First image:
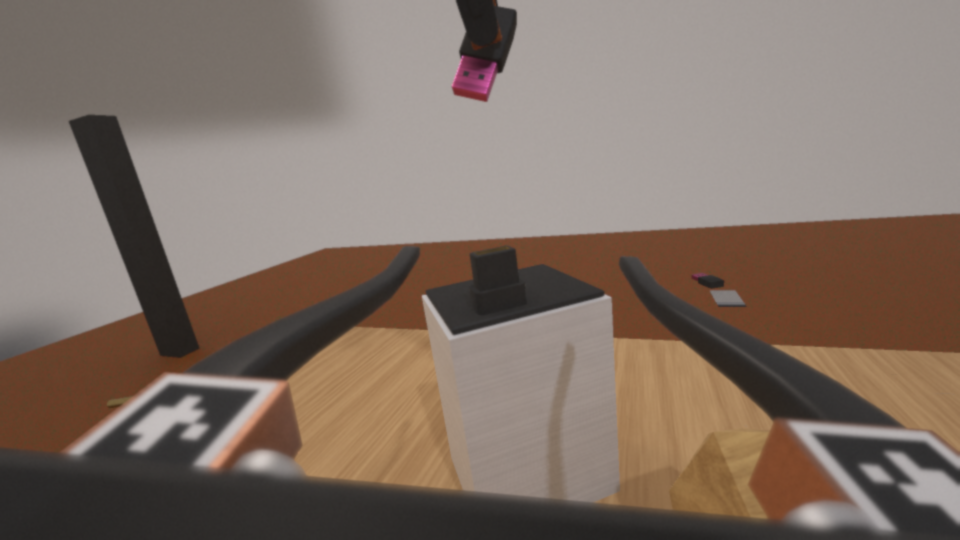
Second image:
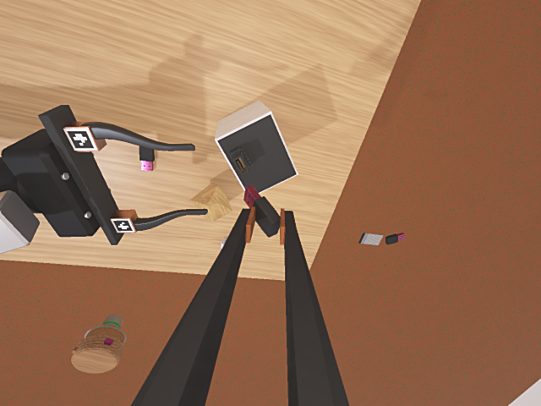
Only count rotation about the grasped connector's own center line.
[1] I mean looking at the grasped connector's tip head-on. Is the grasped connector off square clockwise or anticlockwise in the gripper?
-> anticlockwise

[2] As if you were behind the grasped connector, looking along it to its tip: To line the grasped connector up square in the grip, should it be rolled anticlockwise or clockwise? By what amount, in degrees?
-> 12° anticlockwise

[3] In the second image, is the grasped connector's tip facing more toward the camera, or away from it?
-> away
